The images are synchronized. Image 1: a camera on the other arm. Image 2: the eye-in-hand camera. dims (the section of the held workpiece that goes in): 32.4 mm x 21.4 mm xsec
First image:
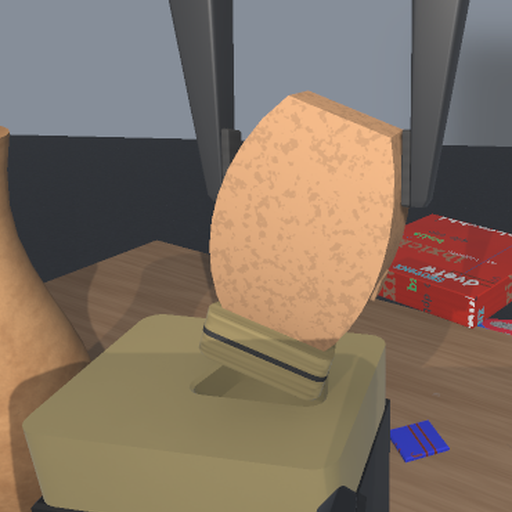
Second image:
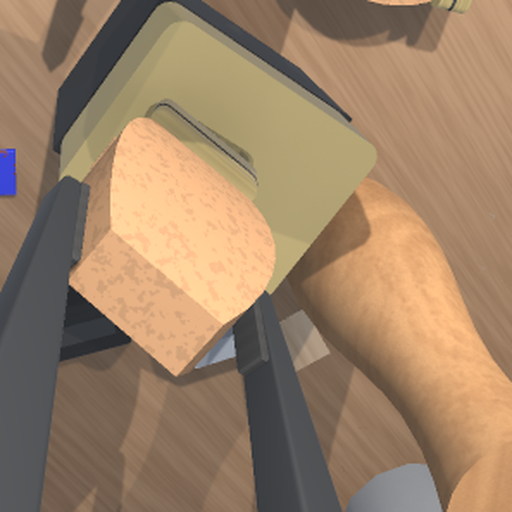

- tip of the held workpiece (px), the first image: (271, 359)
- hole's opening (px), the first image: (269, 373)
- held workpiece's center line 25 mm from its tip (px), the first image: (296, 277)
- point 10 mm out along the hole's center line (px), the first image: (266, 341)
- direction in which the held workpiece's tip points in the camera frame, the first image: [-0.34, 0.84, 0.41]
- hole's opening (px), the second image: (183, 163)
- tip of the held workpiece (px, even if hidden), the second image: (188, 161)
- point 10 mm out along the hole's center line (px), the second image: (190, 182)
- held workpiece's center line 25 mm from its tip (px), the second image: (177, 198)
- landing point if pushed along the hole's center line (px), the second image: (184, 149)
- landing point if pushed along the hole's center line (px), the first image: (273, 382)
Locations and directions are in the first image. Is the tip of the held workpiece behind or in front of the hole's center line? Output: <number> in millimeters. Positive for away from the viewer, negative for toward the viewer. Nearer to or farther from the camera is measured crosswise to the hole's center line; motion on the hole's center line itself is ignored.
-4
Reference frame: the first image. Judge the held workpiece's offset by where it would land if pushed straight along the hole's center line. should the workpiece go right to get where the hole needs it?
no
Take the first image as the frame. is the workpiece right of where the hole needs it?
yes
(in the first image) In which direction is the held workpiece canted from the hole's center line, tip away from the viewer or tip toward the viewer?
away
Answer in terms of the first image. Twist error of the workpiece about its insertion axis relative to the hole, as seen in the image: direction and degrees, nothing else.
clockwise 2.4°
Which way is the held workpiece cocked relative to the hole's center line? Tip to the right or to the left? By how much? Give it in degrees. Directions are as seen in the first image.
left, 17.9°
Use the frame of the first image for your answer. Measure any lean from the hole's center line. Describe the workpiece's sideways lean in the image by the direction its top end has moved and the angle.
Right, 17.9°
